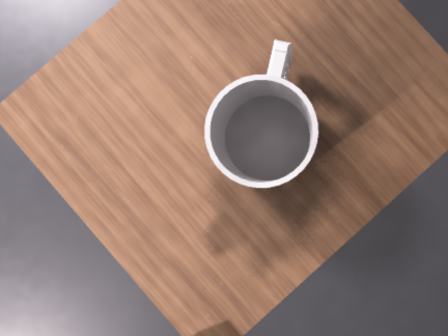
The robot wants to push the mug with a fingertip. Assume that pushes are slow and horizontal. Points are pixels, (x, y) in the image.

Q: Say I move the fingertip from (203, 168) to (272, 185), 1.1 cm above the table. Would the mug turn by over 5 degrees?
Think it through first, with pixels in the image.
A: In the image, it goes mostly right.
The center of mass is at (267, 127).
The push's line passes below the center of mass.
Pushing right, below the center of mass, turns it counterclockwise.
Answer: Yes
